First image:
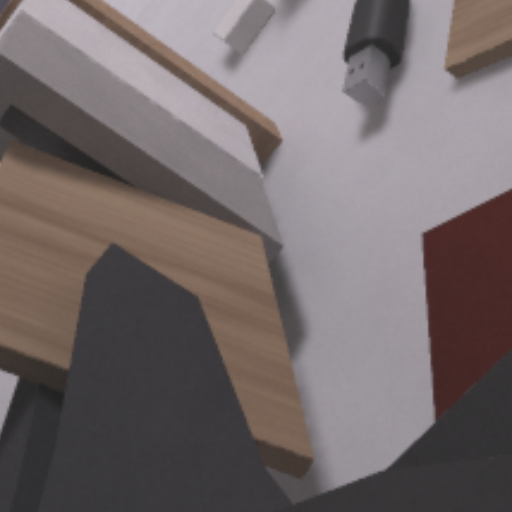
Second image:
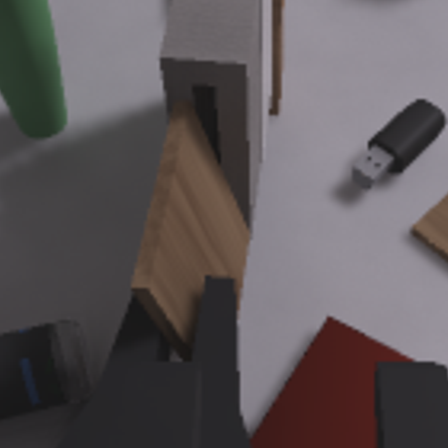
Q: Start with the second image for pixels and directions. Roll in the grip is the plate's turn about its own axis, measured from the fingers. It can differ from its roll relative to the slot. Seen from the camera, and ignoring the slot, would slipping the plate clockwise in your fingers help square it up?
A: Yes
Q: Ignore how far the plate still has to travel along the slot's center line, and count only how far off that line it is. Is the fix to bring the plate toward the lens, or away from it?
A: Toward the lens, 2.7 mm.
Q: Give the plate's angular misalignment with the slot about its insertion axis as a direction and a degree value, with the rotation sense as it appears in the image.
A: anticlockwise 15 deg
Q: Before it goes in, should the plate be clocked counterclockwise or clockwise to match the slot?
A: clockwise
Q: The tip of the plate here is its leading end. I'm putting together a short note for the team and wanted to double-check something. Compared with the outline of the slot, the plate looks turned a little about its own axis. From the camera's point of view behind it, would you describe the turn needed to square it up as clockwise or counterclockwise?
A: Clockwise
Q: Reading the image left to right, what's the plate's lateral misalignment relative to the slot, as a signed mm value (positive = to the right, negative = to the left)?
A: +2.1 mm
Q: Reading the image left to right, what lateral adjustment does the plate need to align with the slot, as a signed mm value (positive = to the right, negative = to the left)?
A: -2.1 mm
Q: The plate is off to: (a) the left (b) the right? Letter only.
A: b
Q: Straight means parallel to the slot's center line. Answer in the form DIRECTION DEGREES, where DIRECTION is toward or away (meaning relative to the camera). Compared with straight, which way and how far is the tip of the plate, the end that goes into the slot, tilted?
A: away 2
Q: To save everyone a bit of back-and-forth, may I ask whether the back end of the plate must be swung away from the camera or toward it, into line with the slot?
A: Away
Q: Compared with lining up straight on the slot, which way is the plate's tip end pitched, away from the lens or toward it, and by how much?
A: Away from the lens, 2°
